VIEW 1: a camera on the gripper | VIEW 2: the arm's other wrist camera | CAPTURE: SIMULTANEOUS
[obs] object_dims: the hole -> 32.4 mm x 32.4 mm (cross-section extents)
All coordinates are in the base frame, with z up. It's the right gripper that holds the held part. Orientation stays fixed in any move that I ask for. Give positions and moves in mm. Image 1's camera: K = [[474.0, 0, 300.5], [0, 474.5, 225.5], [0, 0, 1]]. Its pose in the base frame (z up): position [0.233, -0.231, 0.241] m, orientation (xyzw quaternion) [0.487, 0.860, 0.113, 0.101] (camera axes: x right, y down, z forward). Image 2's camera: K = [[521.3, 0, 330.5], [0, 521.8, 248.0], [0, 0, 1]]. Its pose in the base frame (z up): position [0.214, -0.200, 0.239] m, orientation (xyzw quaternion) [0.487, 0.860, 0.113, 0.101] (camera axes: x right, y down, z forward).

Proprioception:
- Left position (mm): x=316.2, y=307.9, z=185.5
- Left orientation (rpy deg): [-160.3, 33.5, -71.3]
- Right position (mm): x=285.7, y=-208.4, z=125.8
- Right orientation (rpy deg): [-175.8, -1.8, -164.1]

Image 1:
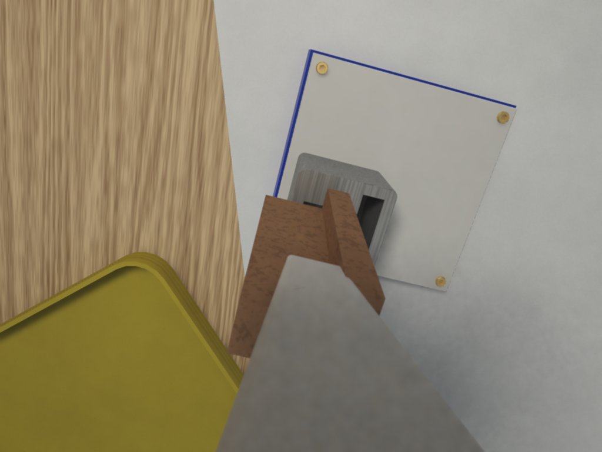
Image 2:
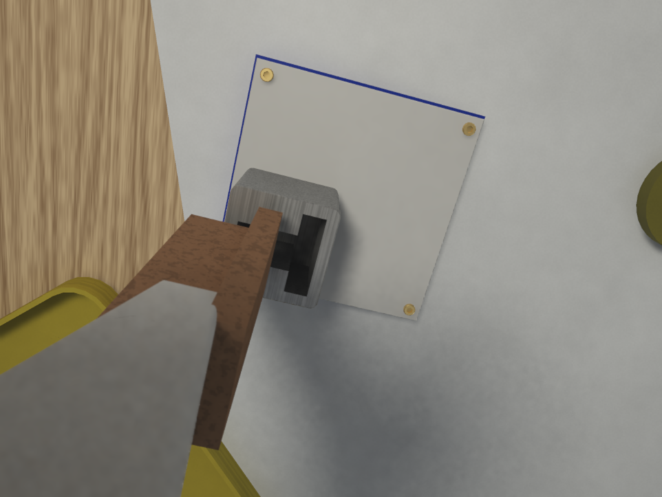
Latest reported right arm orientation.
[-175.8, -1.8, -164.1]
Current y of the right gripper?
-208.4
